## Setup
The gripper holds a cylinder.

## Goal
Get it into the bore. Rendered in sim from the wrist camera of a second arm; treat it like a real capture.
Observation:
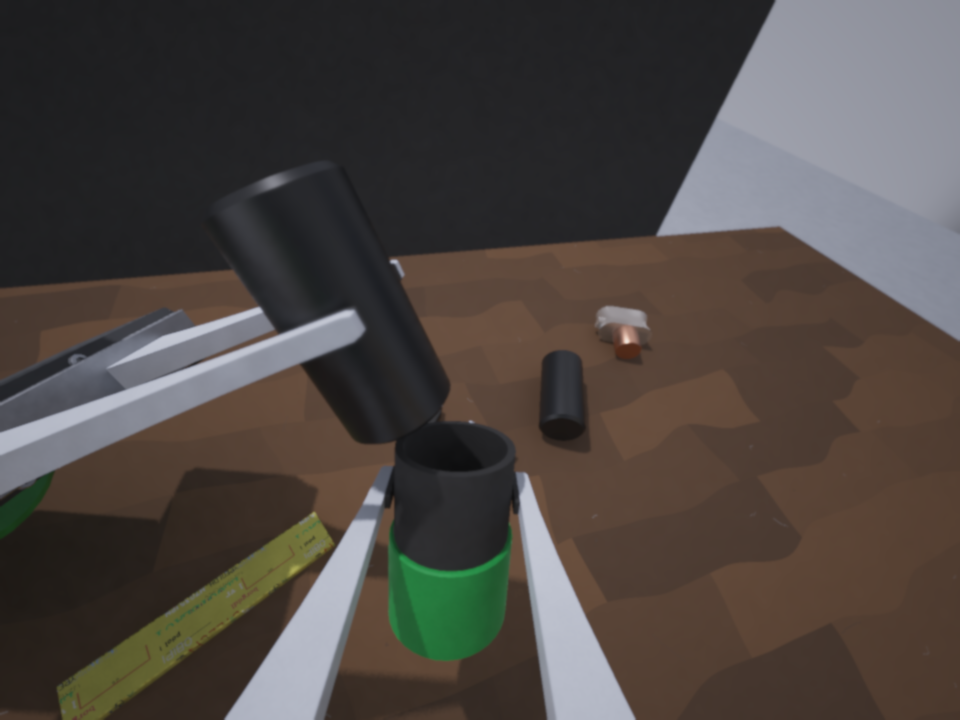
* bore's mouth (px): (455, 444)
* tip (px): (403, 409)
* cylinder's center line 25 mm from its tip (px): (360, 337)
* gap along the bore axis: 0.0127 m
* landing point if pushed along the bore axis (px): (402, 449)
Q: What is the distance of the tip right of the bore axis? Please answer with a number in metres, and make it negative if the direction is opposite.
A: -0.0162
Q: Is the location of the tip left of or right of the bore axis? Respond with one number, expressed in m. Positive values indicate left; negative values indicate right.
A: 0.0162
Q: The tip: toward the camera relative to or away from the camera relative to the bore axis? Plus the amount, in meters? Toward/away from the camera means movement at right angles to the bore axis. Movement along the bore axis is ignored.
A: 0.0033 m toward
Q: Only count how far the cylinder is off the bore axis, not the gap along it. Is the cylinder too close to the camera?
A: Yes.
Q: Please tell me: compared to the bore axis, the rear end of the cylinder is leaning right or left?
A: left
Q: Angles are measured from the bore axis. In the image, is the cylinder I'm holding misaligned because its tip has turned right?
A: Yes
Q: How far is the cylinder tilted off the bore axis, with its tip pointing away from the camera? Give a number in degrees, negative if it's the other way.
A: 13
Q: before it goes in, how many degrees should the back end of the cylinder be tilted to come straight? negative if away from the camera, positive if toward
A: -13°
